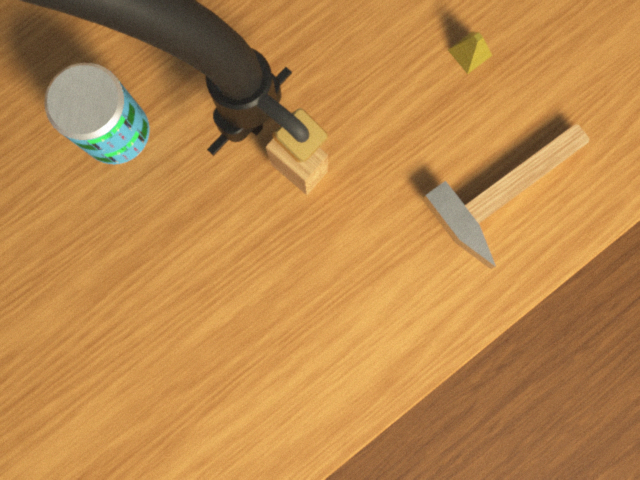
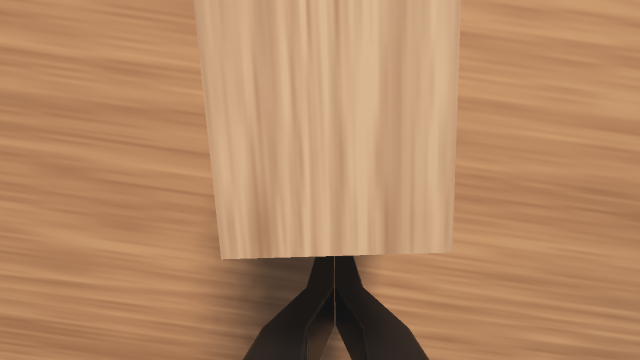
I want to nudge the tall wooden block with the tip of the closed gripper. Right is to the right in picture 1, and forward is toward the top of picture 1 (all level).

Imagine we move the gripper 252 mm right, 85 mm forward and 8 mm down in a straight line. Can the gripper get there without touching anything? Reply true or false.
false
